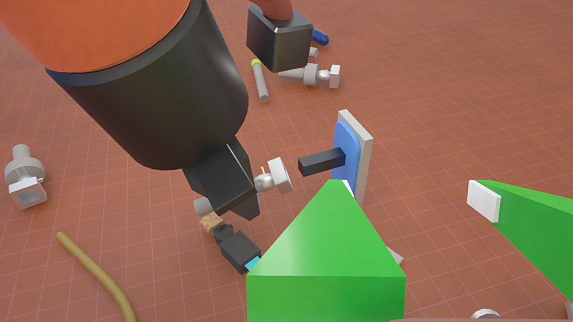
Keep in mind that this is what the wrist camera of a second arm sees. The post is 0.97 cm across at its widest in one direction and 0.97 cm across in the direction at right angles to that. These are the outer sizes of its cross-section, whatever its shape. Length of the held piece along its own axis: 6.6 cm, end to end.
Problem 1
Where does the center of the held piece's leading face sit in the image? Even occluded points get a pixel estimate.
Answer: (286, 173)
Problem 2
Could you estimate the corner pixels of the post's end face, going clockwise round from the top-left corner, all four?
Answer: (298, 158), (303, 166), (303, 177), (298, 168)
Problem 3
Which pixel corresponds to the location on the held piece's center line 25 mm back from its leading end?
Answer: (252, 187)
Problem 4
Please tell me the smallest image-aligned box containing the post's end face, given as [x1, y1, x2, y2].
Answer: [298, 158, 303, 177]
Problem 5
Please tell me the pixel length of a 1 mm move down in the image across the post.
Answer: 1.4
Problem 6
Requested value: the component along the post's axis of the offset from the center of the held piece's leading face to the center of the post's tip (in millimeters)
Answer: 12
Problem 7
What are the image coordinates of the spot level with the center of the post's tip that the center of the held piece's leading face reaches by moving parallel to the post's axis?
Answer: (302, 169)
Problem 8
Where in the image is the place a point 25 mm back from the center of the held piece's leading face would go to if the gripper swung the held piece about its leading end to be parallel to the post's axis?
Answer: (251, 183)
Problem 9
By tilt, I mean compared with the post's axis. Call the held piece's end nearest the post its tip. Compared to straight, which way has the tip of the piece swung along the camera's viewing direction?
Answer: Toward the camera
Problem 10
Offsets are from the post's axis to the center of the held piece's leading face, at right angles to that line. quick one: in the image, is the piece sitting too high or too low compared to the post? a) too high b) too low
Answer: b
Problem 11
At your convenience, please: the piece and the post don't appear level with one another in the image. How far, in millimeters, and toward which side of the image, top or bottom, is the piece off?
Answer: Toward the bottom, 1 mm
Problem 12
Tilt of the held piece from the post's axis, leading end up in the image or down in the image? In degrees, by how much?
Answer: 5 degrees up
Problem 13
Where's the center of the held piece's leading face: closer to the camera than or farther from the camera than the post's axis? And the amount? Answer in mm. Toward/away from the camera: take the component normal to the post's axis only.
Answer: Hard to tell from this view: probably between 12 mm closer and 1 mm closer. I'd look again from closer, or from another side.
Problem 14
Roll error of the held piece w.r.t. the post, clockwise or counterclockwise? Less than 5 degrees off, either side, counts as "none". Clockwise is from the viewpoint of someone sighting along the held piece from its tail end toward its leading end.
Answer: clockwise
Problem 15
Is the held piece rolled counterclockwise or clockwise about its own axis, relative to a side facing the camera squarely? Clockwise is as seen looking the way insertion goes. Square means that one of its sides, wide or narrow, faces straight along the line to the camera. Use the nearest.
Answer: counterclockwise
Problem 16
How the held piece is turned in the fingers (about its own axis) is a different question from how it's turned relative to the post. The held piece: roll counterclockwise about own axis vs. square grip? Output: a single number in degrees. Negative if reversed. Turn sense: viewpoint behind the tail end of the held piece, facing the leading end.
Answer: -6
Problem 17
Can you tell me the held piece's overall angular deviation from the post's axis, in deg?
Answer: 20
